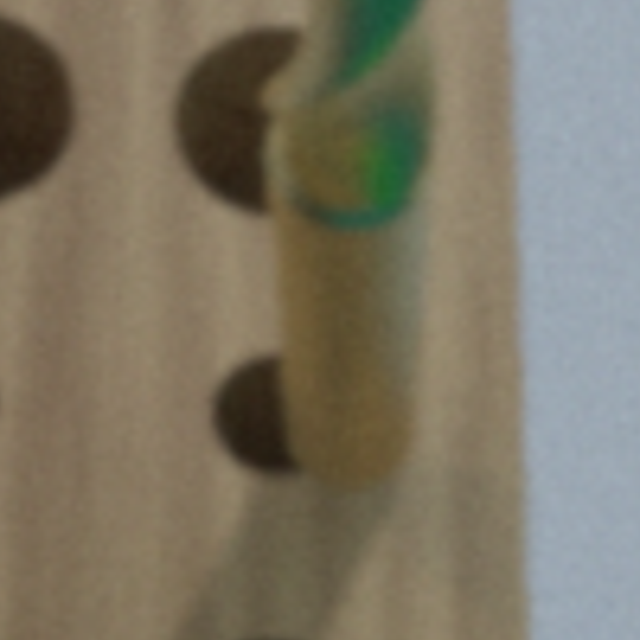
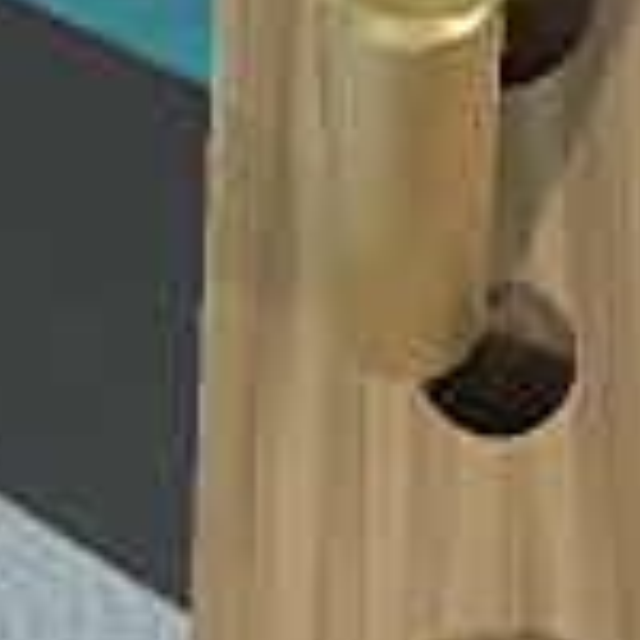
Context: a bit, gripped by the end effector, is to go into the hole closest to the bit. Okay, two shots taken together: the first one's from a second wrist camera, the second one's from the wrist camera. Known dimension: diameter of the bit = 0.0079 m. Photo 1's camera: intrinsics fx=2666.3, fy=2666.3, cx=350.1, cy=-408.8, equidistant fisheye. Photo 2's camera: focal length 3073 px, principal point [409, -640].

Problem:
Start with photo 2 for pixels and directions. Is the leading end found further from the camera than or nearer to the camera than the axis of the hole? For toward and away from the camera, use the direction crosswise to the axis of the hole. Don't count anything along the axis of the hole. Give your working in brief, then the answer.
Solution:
Photo 2: leading end at [408, 309], hole at [497, 356]
Photo 1: leading end at [351, 431], hole at [276, 415]
Let g be the gap along the axis, d the offset away from photo 2's camera, and s the offset to the right in photo 2
s ≈ -4.0 mm
In photo 2 it looks 3.1 mm out along the axis: 0.3 g + 0.95 d + 0.04 s = 3.1
In photo 1 it looks -0.2 mm out along the axis: 0.31 g - 0.89 d - 0.33 s = -0.2
Solving: g = 2.6 mm, d = 2.6 mm
So: further
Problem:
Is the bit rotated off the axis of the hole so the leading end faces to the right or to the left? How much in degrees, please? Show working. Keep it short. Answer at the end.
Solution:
Leading end at [408, 309]
30 mm back along its center line: [408, 85]
If it were straight, that would be at [354, 88]
The difference has a component of 53.7 px to the right
At about 22.76 px/mm, that's 53.7 / 22.76 = 2.4 mm
Its back end leans asin(2.4 / 30) = 5° that way, so its leading end points to the left
So: 5° left
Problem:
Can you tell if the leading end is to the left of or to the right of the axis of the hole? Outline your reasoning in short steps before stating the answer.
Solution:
Leading end at [408, 309], hole at [497, 356]
Gap along the axis ≈ 2.5 mm
Pushed straight in, it lands at [412, 325]
Its miss has a component of 76.5 px to the left
Scale that way ≈ 19.12 px/mm
Offset = 76.5 / 19.12 = 4.0 mm
So: left
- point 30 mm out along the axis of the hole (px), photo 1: [308, 239]
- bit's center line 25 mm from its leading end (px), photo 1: [351, 291]
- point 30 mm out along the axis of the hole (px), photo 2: [459, 144]
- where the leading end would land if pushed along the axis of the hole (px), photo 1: [348, 443]
